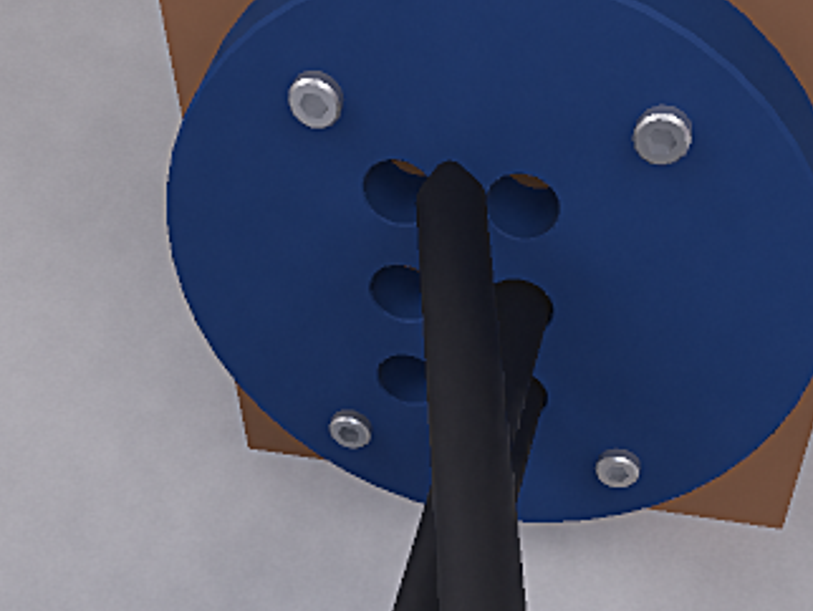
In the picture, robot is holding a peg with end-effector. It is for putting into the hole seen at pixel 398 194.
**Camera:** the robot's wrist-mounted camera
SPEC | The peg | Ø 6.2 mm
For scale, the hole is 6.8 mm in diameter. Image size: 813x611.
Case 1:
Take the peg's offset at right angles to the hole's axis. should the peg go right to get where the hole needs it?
no

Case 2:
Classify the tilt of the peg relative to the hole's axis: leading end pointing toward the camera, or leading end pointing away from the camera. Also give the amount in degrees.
Away, 5 degrees

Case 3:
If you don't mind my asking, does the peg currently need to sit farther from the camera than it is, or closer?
farther

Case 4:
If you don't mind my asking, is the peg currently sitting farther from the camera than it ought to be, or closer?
closer

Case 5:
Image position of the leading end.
(448,174)

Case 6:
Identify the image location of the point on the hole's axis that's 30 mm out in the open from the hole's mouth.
(310,428)

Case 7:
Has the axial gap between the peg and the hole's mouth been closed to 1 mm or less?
Yes

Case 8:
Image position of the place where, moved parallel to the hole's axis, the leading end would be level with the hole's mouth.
(450,171)

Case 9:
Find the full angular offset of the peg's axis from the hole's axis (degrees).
16 degrees
